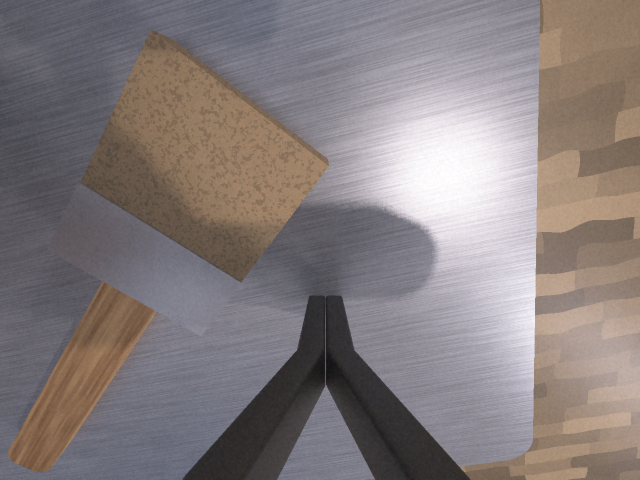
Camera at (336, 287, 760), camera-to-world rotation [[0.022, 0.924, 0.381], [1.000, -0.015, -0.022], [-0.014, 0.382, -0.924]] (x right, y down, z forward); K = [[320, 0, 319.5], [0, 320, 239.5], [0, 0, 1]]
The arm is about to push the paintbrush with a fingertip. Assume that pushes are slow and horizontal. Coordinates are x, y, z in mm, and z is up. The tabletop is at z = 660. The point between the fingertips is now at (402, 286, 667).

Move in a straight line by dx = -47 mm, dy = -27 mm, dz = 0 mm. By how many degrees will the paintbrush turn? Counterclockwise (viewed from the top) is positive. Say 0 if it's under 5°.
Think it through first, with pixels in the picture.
The push goes from (325, 313) to (230, 178).
In the picture, it goes mostly up.
The center of mass is at (141, 281).
The push's line passes right of the center of mass.
Pushing up, right of the center of mass, turns it counterclockwise.
Answer: 17
